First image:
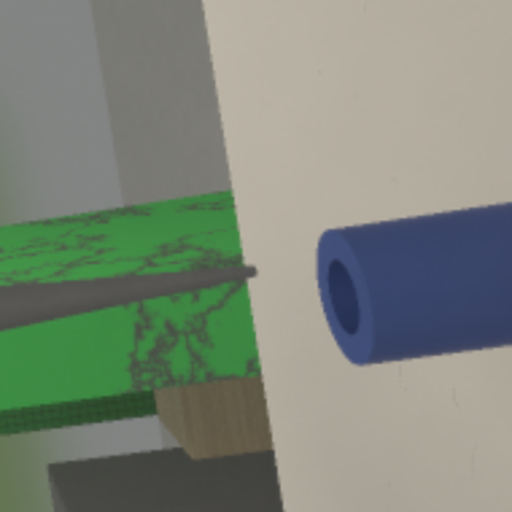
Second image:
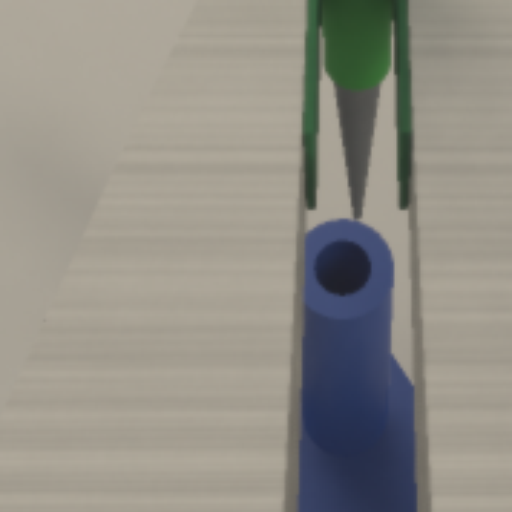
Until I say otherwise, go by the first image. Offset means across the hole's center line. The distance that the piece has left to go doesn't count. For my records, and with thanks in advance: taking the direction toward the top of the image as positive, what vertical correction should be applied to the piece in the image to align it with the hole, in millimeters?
-5 mm

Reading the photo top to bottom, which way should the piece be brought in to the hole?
Toward the bottom

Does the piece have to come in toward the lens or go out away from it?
in

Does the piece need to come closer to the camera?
Yes.

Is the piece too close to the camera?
No.
